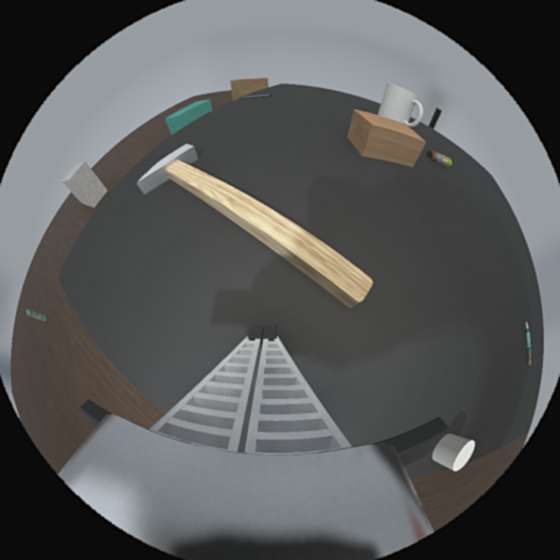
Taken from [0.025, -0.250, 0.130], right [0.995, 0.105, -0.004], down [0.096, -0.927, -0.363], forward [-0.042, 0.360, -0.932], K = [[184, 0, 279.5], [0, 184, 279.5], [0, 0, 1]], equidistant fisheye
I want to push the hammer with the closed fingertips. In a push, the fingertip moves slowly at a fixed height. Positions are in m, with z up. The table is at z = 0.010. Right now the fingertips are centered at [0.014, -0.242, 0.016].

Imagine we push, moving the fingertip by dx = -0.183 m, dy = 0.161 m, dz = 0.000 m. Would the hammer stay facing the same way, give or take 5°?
No

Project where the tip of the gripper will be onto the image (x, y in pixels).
[149, 179]

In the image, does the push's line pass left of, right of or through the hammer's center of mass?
Left of it
